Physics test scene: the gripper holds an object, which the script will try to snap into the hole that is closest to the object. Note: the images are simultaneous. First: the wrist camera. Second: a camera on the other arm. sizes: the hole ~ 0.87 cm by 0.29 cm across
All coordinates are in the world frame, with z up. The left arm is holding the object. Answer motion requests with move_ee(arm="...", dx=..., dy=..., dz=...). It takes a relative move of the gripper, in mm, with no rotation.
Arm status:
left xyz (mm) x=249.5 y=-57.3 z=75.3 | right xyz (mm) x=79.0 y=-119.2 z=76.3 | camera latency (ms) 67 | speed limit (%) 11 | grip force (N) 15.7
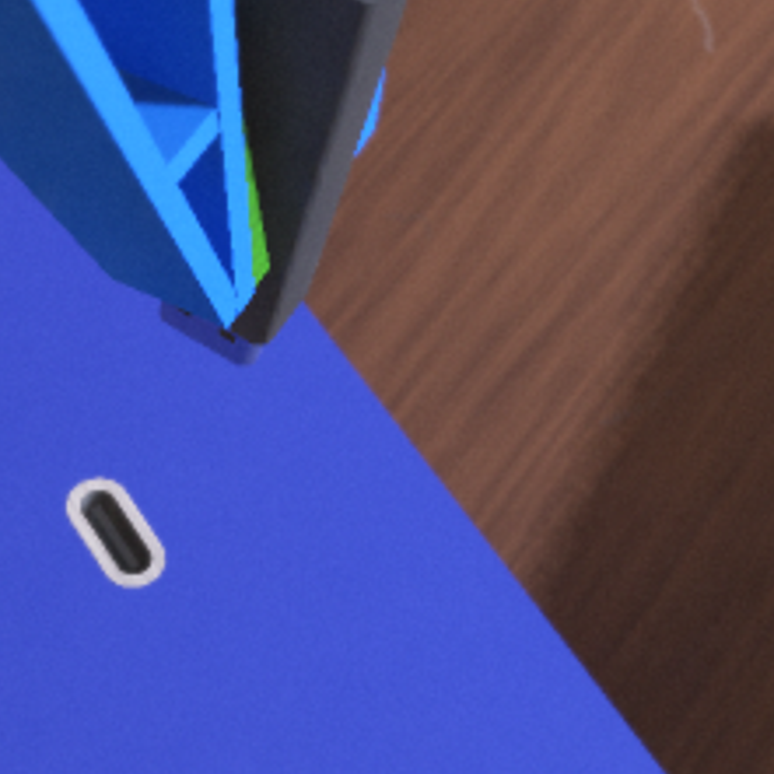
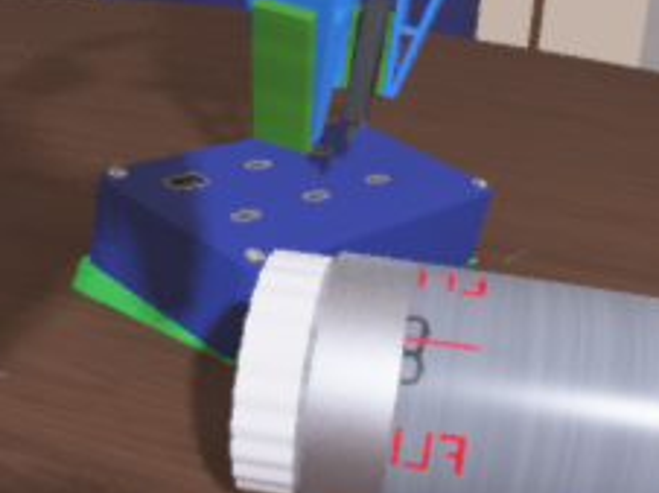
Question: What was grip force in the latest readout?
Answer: 15.7 N
